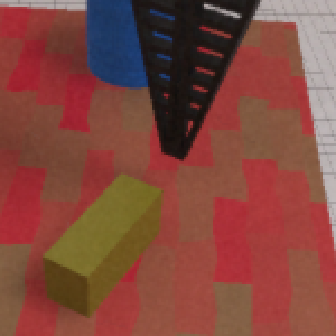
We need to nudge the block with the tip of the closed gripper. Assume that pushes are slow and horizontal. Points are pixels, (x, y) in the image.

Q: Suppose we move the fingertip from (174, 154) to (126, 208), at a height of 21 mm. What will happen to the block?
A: It slides along with almost no turn.
